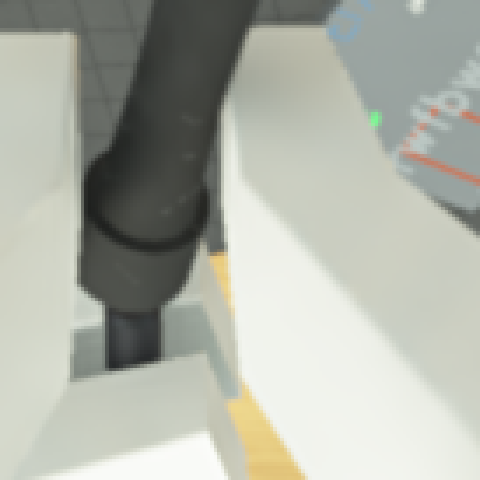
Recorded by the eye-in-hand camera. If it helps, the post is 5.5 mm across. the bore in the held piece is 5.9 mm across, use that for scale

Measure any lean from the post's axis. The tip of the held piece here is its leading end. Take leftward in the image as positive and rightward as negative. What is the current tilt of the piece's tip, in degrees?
12°
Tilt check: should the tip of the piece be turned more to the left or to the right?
right
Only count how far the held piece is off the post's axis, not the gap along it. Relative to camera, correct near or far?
Far
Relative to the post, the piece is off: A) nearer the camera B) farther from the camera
A
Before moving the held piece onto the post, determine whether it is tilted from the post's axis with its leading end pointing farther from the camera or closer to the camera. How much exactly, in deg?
4 degrees farther
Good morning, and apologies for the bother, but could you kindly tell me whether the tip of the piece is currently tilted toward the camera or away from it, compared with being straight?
Away
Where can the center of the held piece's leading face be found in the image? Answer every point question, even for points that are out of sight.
(127, 257)
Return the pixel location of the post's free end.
(132, 300)
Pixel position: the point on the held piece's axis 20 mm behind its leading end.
(175, 100)
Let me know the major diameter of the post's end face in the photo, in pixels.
46
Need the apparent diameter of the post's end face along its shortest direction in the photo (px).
38
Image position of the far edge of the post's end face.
(131, 281)
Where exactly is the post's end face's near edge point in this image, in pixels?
(133, 320)
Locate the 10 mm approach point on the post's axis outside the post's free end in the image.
(130, 225)
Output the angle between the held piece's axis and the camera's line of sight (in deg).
37
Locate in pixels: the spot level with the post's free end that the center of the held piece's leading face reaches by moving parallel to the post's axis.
(130, 354)
